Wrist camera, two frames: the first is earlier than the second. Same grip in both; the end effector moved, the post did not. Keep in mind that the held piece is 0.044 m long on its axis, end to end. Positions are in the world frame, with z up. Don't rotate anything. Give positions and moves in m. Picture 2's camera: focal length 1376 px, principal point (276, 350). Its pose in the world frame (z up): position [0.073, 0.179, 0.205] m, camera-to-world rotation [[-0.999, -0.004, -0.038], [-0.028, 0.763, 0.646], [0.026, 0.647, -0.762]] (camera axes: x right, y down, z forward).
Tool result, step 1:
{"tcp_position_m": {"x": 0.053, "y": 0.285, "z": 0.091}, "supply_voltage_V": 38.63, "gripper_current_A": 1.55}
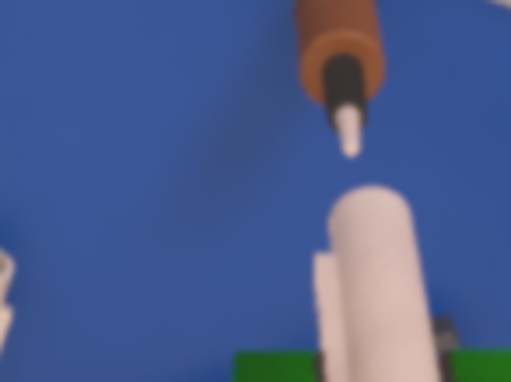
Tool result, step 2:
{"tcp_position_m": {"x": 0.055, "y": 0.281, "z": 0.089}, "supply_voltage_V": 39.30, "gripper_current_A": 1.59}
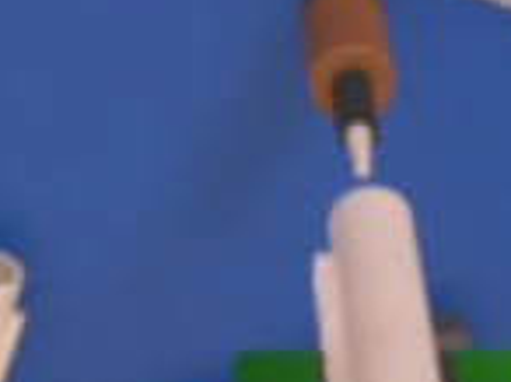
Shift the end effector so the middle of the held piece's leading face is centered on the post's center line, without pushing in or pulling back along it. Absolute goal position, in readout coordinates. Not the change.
{"x": 0.055, "y": 0.281, "z": 0.089}
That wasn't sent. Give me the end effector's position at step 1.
{"x": 0.053, "y": 0.285, "z": 0.091}
